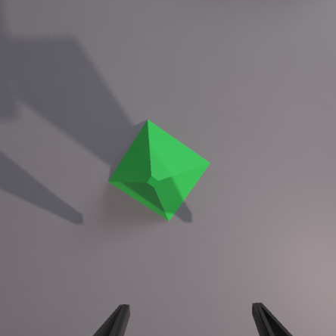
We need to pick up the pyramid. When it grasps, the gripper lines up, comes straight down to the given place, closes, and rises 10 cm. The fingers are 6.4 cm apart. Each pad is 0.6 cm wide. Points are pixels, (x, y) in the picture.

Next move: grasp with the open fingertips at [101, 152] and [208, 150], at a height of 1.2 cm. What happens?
It slips out of the fingers as they lift.
